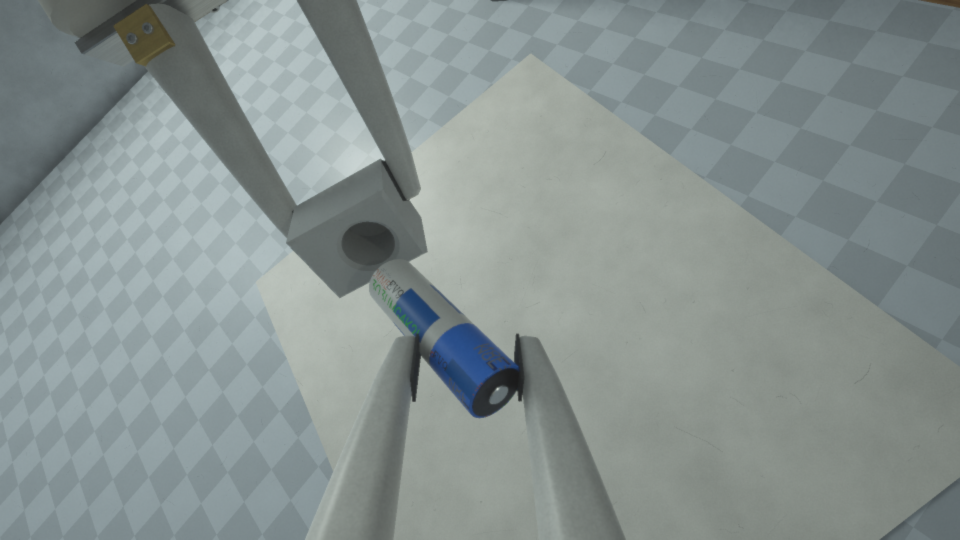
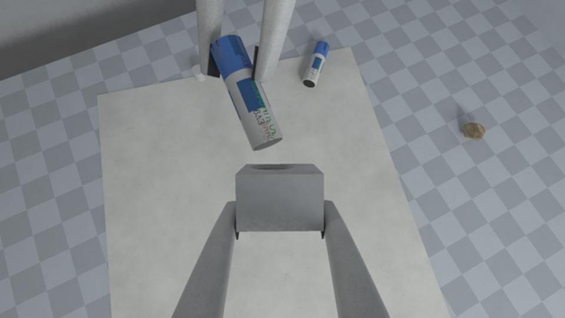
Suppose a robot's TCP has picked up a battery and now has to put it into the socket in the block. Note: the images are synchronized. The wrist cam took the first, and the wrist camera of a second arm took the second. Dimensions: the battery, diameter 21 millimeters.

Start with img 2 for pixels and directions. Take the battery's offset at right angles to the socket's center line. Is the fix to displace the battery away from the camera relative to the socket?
No
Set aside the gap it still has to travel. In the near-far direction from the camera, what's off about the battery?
It's too far from the camera.
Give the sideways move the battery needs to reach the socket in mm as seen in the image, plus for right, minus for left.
+2.5 mm
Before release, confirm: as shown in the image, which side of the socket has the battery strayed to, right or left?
Left
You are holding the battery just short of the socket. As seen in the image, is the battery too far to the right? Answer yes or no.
No
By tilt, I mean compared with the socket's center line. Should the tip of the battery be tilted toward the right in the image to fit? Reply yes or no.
no
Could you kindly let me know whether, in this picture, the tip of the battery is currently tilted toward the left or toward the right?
The tip is tilted toward the right.
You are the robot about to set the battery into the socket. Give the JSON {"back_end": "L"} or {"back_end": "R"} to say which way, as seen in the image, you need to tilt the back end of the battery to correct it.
{"back_end": "R"}
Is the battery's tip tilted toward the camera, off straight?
Yes.
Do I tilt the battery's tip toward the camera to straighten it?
No.
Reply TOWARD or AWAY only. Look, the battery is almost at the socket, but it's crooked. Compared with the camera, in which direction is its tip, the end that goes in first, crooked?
TOWARD
